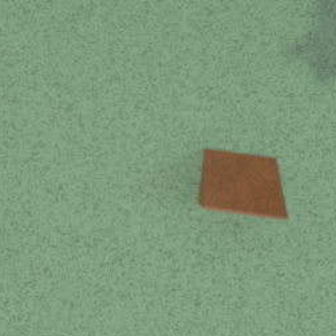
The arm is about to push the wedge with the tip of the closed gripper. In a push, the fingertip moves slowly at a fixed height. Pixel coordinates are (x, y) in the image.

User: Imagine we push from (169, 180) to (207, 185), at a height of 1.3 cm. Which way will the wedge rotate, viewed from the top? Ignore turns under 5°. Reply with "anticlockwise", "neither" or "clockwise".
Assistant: neither
